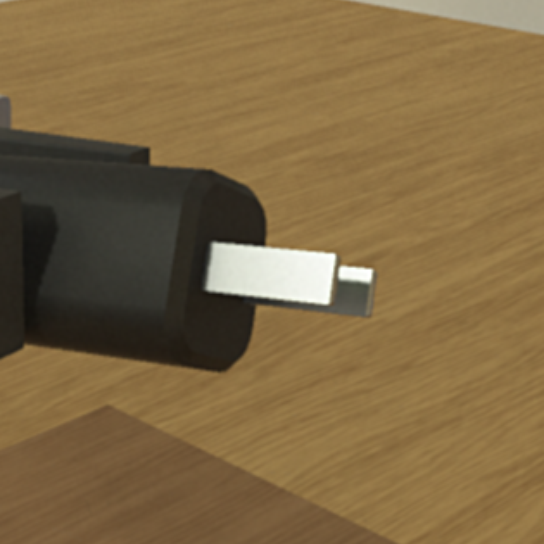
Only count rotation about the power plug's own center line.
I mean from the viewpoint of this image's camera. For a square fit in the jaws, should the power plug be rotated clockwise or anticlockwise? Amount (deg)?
anticlockwise, 23 deg
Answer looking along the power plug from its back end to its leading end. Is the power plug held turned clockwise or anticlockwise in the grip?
anticlockwise
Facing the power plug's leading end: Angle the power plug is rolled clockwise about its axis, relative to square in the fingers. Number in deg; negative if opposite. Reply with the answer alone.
+23
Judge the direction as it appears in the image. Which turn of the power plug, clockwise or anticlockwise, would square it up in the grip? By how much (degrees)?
anticlockwise, 23 deg
